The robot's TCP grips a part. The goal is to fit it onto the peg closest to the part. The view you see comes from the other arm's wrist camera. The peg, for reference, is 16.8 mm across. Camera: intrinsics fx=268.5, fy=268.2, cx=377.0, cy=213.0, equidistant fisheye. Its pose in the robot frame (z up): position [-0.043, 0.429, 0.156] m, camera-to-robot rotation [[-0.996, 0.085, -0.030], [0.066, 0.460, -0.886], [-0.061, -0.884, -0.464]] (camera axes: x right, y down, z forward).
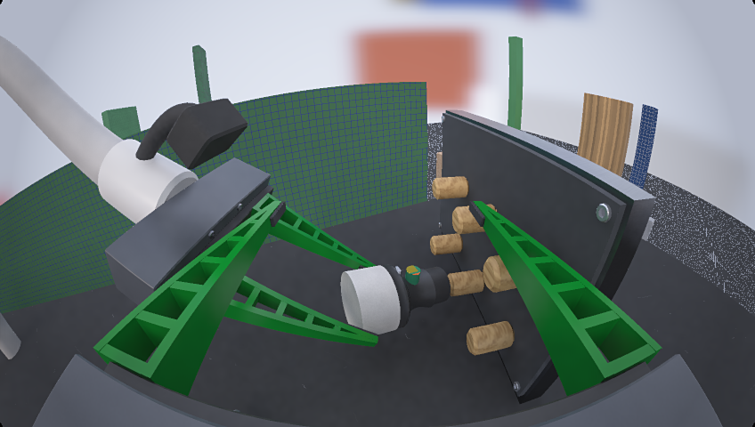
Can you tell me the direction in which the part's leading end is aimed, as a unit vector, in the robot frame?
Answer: [-0.94, -0.32, -0.14]
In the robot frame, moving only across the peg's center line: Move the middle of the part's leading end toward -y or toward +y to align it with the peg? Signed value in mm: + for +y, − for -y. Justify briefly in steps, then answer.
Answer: Move toward the bottom of the picture ≈ 1.8 mm, along [0.00, 0.70, -0.71]
Move away from the viewer ≈ -1.6 mm, along [0.00, -0.71, -0.70]
y: 1.8 × 0.7 + -1.6 × -0.71 = 2.4 mm
So: +2.4
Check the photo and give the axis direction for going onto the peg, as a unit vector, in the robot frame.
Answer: [-1.00, 0.00, 0.00]
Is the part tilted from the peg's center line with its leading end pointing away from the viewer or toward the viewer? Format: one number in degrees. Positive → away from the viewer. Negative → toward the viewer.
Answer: +19
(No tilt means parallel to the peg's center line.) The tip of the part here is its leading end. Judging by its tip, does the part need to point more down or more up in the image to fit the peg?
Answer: down
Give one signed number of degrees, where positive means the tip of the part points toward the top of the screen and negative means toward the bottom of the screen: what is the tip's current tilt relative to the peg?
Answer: 7
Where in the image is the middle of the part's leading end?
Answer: (439, 284)
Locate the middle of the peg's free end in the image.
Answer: (448, 285)
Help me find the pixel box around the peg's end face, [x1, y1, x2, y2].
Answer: [445, 276, 450, 294]
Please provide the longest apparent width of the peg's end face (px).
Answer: 17 px
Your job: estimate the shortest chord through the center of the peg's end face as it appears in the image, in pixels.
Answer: 5 px
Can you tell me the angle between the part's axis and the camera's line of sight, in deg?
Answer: 58°
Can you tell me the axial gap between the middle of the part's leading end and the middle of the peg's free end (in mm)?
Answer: 5.5 mm
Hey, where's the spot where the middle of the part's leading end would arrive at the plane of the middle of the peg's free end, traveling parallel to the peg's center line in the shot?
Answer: (447, 283)
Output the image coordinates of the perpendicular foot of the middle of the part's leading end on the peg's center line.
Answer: (440, 286)
